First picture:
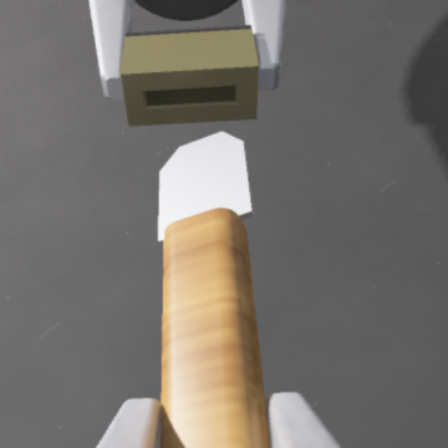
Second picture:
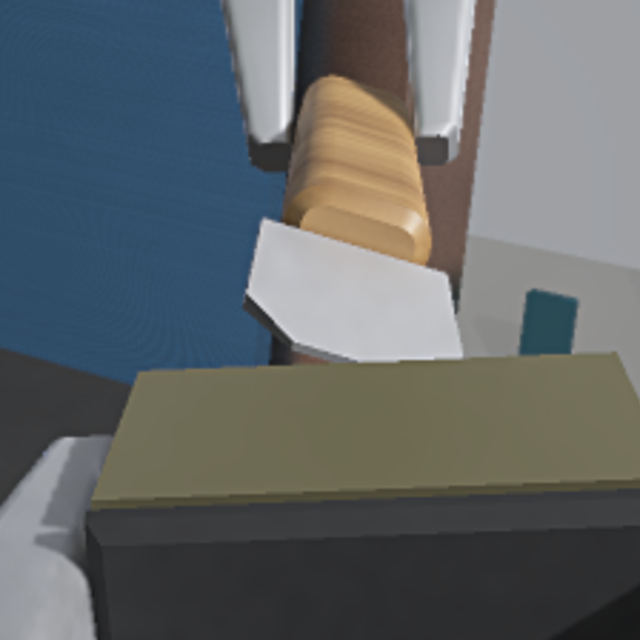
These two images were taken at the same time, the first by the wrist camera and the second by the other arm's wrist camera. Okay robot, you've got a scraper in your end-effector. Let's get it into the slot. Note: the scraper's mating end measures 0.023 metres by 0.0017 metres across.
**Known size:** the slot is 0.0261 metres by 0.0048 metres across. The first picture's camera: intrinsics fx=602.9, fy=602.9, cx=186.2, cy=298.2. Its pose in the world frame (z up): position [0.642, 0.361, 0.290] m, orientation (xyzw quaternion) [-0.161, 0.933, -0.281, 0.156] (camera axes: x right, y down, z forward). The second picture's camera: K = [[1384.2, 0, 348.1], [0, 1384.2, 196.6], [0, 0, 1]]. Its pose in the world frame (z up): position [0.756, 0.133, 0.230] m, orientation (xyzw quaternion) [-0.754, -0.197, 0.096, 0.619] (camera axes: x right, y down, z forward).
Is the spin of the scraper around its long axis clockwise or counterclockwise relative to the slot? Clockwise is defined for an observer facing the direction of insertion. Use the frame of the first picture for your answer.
counterclockwise
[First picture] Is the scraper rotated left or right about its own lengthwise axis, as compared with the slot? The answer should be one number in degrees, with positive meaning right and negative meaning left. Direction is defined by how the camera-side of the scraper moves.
-20
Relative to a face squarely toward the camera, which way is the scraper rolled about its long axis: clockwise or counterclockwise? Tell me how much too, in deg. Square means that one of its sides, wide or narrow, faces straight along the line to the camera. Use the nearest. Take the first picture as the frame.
20° counterclockwise
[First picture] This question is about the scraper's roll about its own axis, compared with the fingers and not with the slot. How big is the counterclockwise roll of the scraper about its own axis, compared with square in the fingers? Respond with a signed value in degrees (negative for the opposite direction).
20
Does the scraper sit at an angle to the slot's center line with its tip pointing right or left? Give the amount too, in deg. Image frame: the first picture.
0°
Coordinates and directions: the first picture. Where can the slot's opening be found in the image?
(191,97)
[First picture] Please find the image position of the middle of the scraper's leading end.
(201,140)
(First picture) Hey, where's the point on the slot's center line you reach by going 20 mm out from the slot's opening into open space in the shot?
(192,139)
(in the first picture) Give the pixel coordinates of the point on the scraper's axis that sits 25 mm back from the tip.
(204,203)
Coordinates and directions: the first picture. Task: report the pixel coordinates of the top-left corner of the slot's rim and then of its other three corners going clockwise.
(144,92), (236,87), (236,102), (146,107)
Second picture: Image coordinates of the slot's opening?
(381,457)
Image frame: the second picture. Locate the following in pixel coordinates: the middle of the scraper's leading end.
(353,363)
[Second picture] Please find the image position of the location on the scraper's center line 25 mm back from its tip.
(353,277)
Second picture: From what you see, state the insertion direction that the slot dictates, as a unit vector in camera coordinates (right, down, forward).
[0.00, 0.28, -0.96]
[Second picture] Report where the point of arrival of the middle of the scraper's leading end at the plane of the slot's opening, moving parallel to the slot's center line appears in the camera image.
(353,461)
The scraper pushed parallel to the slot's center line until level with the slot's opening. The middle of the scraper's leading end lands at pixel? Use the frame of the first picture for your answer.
(199,97)
